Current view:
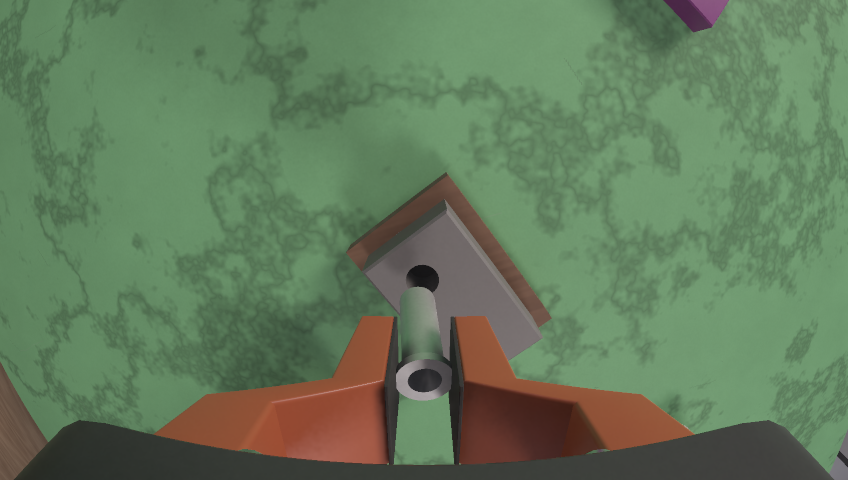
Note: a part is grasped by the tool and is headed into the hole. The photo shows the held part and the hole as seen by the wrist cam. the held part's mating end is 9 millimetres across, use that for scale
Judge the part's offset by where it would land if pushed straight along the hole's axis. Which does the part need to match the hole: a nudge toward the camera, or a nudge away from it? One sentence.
It needs a nudge toward the camera.

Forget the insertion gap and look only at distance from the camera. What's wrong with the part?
Too far from the camera.

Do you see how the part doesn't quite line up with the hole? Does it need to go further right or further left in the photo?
It needs to go further right.

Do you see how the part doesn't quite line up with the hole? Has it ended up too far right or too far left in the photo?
It's ended up too far left.

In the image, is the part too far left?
Yes

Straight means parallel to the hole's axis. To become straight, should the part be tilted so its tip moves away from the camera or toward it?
It should be tilted so its tip moves away from the camera.

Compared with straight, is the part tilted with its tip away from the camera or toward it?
It's tilted with its tip toward the camera.

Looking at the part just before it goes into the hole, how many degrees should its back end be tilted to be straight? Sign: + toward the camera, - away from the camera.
+11°

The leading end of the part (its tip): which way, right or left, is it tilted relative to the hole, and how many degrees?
Left, 4°

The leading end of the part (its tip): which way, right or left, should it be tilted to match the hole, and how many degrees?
Right, 4°

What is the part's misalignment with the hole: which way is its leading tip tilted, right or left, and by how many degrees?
Left, 4 degrees
